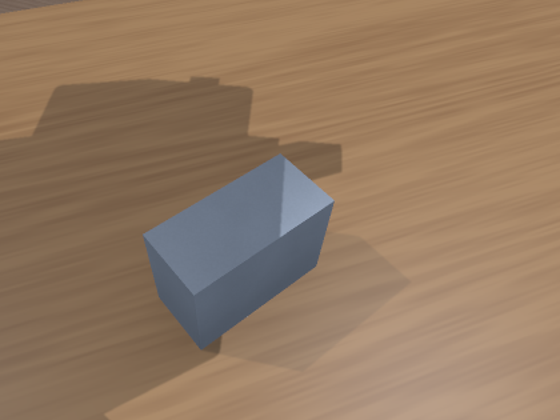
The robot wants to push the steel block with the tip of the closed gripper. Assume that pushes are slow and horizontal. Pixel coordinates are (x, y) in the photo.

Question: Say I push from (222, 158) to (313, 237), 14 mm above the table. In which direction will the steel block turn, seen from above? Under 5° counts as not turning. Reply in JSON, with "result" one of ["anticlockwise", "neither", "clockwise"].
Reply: {"result": "clockwise"}
